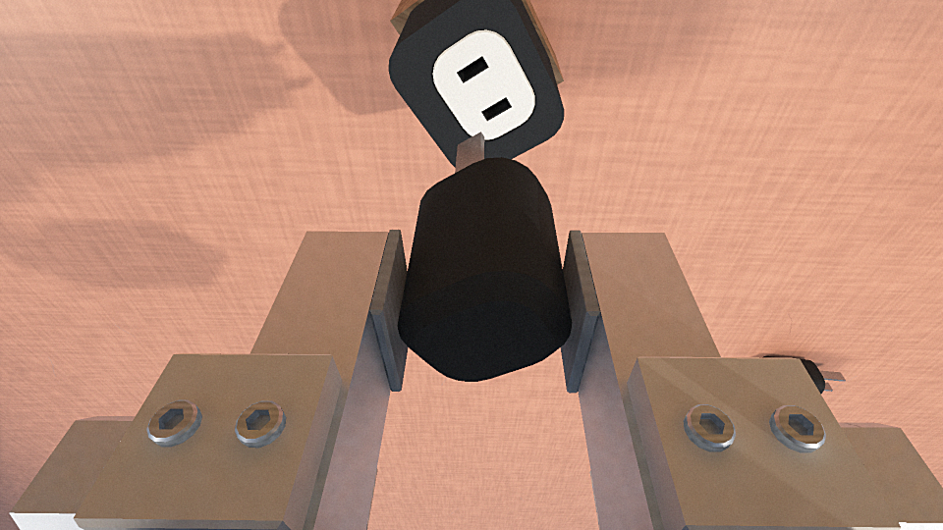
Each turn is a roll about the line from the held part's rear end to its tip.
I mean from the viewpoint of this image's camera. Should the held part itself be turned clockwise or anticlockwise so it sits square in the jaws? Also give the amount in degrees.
clockwise, 31°

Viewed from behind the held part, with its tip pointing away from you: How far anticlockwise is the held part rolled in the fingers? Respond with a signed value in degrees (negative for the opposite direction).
31
